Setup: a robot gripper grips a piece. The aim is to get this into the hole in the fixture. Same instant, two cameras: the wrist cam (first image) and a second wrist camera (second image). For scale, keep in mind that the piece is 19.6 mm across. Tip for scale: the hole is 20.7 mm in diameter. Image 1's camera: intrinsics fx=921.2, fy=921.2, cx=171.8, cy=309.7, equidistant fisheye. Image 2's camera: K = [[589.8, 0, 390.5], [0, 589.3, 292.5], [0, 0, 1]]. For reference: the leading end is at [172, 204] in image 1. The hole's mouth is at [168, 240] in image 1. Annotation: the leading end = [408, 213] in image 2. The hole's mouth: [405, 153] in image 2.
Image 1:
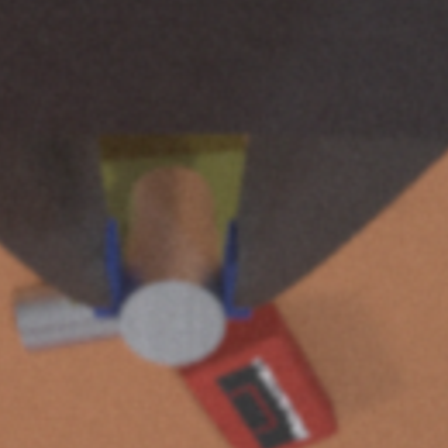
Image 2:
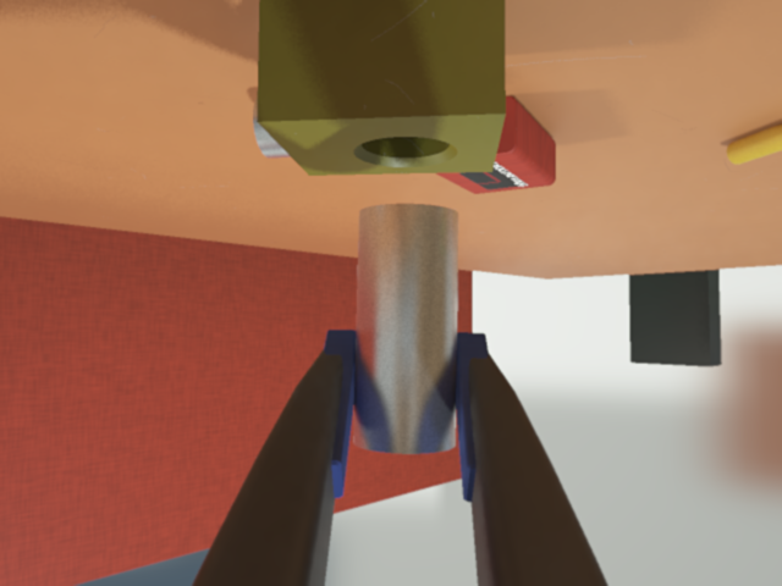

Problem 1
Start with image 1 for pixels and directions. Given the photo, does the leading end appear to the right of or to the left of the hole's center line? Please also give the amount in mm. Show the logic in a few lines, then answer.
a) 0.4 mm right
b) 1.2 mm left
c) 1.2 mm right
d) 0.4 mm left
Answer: Leading end at [172, 204], hole at [168, 240]
Gap along the axis ≈ 18.5 mm
Pushed straight in, it lands at [171, 167]
Its miss has a component of 4.9 px to the right
Scale that way ≈ 3.99 px/mm
Offset = 4.9 / 3.99 = 1.2 mm
Answer: c
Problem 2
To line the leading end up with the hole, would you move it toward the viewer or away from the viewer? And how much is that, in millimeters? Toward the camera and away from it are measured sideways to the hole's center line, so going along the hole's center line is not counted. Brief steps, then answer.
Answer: Image 1: leading end at [172, 204], hole at [168, 240]
Image 2: leading end at [408, 213], hole at [405, 153]
Let g be the gap along the axis, d the offset away from image 1's camera, and s the offset to the right in image 1
s ≈ 1.2 mm
In image 1 it looks -8.1 mm out along the axis: 0.53 g + 0.85 d = -8.1
In image 2 it looks 11.6 mm out along the axis: 0.96 g + 0.29 d - 0.01 s = 11.6
Solving: g = 18.4 mm, d = -21.0 mm
Answer: 21.0 mm away
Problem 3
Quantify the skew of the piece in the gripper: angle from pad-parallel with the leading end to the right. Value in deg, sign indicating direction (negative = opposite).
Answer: 0
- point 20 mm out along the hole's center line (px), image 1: [169, 284]
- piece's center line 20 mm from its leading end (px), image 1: [172, 252]
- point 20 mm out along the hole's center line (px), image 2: [404, 237]
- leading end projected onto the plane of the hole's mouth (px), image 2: [409, 122]
